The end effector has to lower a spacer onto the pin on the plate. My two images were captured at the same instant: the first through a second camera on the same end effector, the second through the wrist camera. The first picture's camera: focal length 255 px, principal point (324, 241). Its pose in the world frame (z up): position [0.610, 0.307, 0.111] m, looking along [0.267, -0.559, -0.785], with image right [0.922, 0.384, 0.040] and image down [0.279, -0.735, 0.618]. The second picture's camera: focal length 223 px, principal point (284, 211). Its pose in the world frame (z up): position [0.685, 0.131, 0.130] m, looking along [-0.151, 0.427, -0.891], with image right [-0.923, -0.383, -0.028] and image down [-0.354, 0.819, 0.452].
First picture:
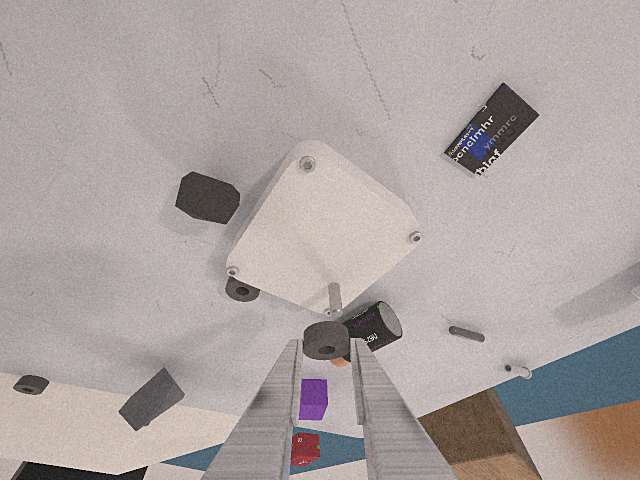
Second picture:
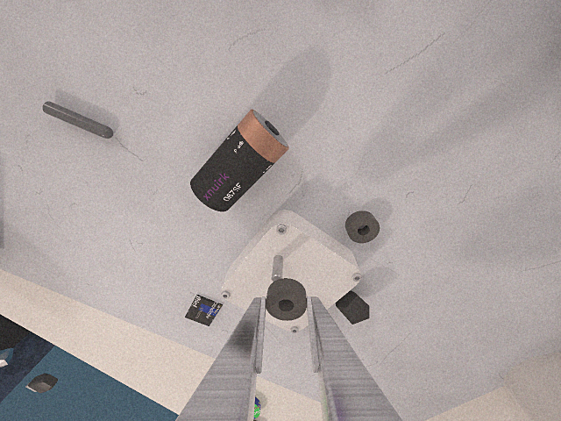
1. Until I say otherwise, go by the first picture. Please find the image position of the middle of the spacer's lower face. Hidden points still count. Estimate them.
(325, 332)

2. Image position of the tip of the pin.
(336, 314)

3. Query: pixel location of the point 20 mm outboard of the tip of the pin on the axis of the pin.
(340, 355)

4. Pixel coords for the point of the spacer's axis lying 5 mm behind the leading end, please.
(326, 343)

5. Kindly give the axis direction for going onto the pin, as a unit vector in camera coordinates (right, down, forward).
[-0.04, -0.62, 0.79]

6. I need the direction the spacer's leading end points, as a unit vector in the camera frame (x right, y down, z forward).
[-0.06, -0.67, 0.74]

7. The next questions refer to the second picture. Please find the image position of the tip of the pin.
(276, 279)

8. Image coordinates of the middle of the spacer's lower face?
(286, 293)

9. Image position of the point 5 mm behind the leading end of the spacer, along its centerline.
(286, 300)

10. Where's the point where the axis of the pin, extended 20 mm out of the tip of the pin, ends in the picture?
(274, 310)

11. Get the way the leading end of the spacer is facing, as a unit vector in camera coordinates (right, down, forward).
[0.05, -0.38, 0.92]

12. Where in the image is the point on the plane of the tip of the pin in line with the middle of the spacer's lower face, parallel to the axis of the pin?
(287, 280)

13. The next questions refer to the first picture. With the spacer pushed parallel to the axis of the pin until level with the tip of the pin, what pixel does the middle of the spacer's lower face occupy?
(324, 314)

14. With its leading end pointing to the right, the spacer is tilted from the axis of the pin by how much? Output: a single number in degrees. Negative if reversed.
-1

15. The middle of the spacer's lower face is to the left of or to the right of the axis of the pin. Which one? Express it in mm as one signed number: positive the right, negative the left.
-6

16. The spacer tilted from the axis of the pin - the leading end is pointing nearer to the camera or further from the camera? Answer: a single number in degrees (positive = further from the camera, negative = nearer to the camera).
-4
